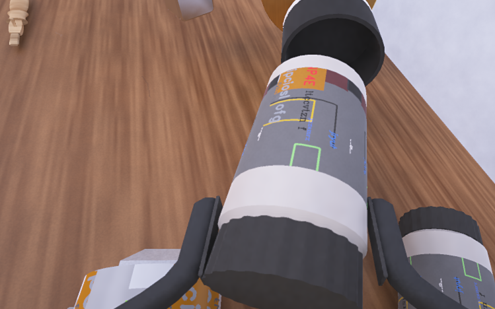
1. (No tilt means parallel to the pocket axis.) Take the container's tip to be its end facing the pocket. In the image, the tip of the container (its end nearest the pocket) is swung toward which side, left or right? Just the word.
right
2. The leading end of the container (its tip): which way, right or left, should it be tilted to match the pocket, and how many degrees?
Left, 9°
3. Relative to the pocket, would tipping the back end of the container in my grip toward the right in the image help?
Yes
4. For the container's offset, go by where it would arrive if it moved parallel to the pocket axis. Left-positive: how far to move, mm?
-9 mm
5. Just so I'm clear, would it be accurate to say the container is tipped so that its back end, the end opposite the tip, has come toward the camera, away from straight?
Yes
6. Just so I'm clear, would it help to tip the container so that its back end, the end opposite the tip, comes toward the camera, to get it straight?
No
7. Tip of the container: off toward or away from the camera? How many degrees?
Away, 2°
